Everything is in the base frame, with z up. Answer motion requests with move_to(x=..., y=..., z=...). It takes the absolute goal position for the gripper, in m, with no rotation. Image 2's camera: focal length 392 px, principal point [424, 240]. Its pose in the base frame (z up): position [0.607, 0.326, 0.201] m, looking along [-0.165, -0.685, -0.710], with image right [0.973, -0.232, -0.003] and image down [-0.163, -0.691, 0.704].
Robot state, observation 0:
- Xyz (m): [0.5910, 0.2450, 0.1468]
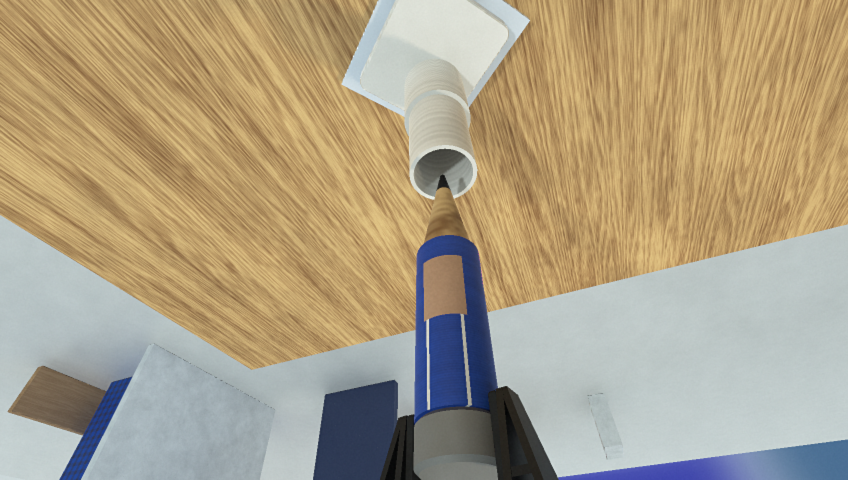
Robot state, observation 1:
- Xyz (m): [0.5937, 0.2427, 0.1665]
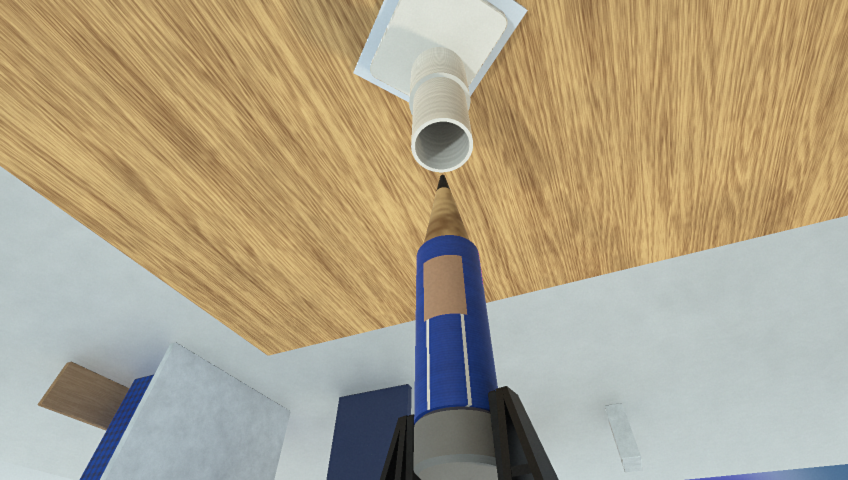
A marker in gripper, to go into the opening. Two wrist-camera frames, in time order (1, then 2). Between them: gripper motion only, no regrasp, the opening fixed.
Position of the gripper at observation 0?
[0.5910, 0.2450, 0.1468]
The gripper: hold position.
move_to(x=0.5937, y=0.2427, z=0.1665)
